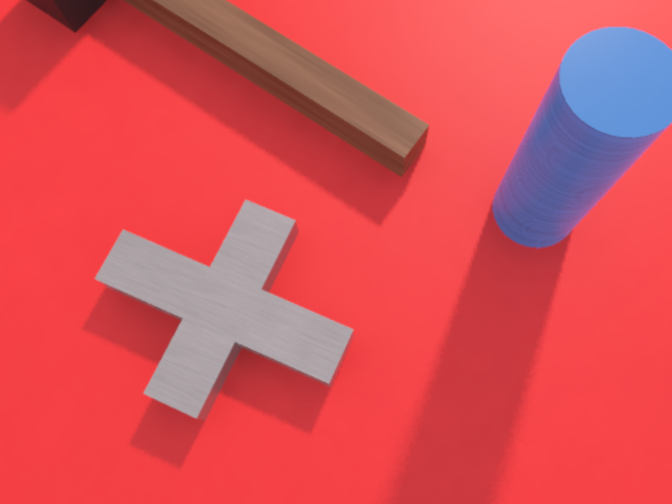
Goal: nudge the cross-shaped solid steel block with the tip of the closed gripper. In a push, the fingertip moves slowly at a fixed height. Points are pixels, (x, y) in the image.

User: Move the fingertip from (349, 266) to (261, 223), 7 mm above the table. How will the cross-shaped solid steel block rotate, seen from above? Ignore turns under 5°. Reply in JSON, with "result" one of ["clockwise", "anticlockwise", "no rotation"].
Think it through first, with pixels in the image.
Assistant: In the image, it goes mostly left.
The center of mass is at (226, 307).
The push's line passes above the center of mass.
Pushing left, above the center of mass, turns it counterclockwise.
Answer: {"result": "anticlockwise"}
